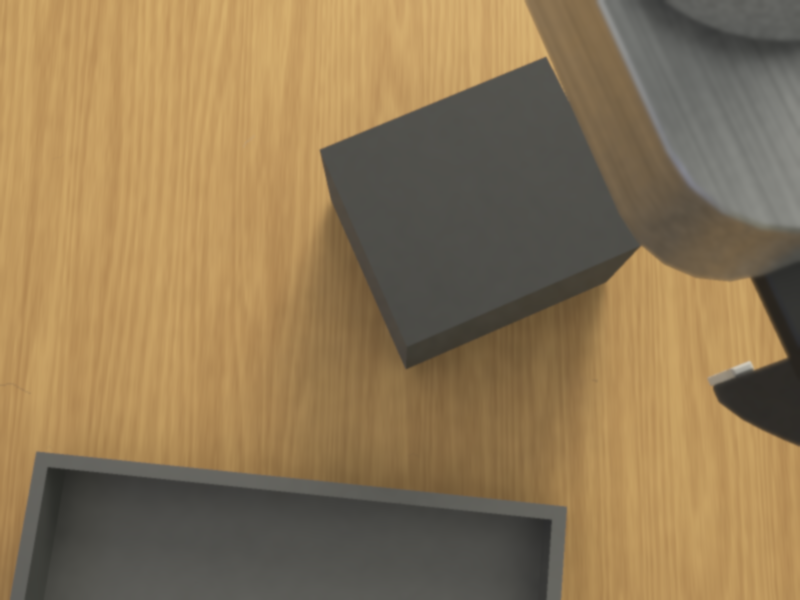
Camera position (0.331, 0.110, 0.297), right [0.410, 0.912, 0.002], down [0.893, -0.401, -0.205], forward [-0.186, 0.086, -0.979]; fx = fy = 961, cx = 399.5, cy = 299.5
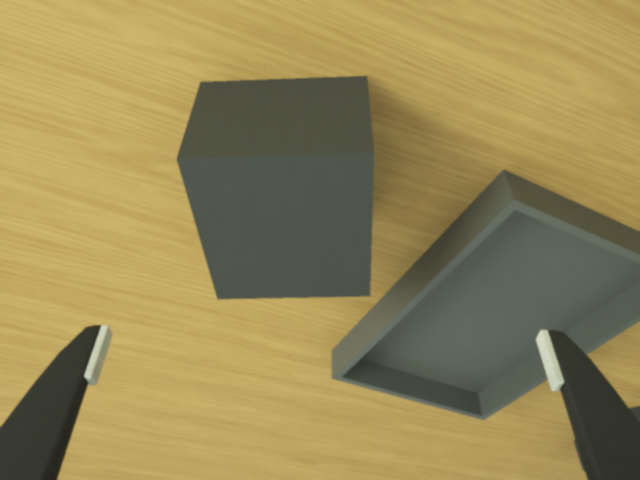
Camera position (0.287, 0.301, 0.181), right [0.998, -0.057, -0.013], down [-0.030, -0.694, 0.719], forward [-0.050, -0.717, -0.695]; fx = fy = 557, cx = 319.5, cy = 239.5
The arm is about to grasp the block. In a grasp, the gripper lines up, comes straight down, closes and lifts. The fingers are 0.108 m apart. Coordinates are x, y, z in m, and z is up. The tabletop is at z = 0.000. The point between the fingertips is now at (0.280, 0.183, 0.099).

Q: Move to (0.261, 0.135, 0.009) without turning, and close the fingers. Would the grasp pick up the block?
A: Yes.
